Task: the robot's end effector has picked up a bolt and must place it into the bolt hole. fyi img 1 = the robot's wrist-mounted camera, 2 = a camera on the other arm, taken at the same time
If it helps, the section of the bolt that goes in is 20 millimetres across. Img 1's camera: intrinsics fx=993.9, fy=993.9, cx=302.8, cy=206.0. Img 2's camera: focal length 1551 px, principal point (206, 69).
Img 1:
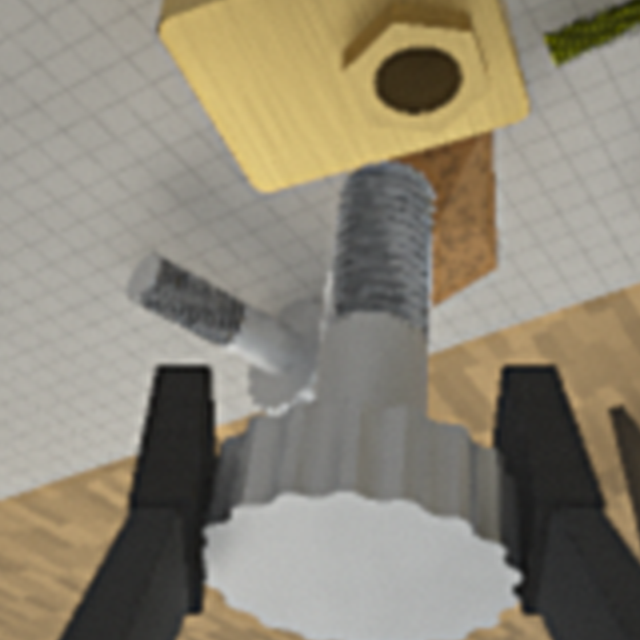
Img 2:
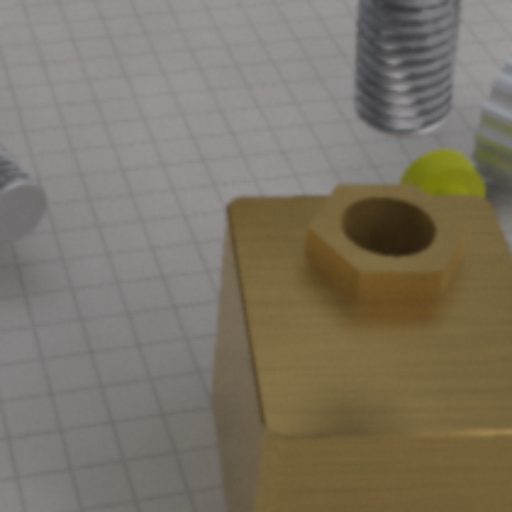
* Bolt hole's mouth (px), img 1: (417, 81)
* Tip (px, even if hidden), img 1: (386, 194)
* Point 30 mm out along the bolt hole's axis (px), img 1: (428, 171)
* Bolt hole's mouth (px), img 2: (388, 226)
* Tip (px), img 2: (402, 108)
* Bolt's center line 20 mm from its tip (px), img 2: (407, 28)
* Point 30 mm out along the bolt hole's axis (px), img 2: (405, 112)
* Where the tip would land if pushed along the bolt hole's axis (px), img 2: (380, 251)
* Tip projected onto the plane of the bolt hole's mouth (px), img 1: (378, 81)
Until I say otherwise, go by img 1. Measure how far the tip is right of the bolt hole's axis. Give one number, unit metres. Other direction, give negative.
-0.0091
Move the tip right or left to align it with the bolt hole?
Right
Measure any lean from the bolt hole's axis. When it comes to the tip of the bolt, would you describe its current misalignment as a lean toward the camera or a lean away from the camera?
Away
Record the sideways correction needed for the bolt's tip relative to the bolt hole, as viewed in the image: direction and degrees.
Left, 6°
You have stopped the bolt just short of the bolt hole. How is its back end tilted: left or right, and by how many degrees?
Left, 6°
